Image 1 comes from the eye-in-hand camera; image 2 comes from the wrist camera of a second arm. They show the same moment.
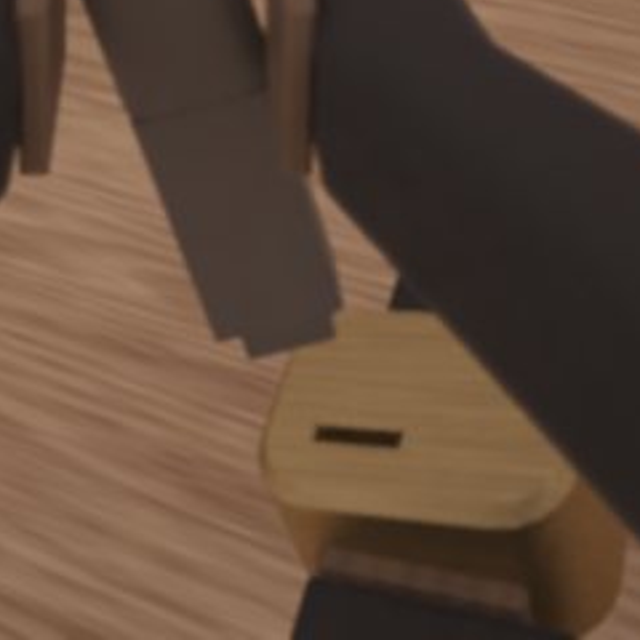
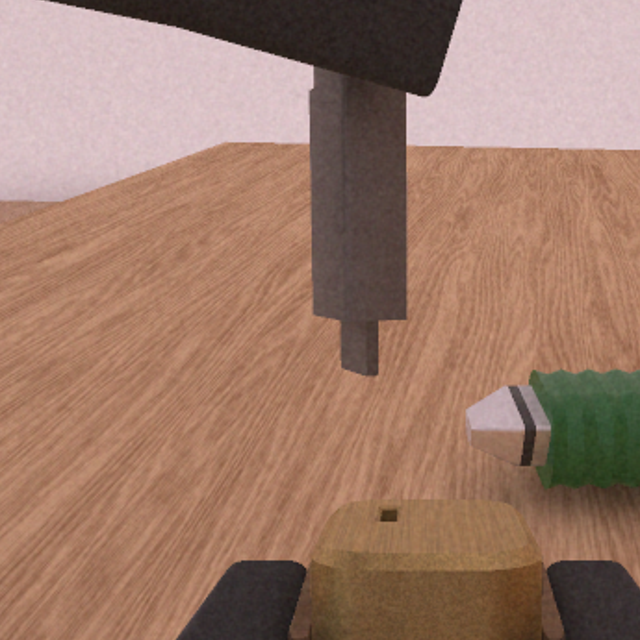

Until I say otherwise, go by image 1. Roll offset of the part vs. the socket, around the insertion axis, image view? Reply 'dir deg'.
ccw 24
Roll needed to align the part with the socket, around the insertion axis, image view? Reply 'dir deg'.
cw 24
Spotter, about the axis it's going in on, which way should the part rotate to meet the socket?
Clockwise
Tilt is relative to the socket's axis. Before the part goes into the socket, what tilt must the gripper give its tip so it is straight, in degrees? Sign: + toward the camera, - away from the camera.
+3°
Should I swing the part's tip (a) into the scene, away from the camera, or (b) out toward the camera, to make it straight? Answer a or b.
b
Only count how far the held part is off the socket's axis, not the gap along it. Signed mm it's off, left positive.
2 mm
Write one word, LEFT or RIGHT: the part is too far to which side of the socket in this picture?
LEFT
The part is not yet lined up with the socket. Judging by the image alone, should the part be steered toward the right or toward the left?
Toward the right
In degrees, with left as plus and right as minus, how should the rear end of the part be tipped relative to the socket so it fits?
+3°
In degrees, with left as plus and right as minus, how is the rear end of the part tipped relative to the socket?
-3°
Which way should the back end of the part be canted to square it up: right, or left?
It should be canted left.
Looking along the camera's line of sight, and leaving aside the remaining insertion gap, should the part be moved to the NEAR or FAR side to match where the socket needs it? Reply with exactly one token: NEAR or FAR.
FAR
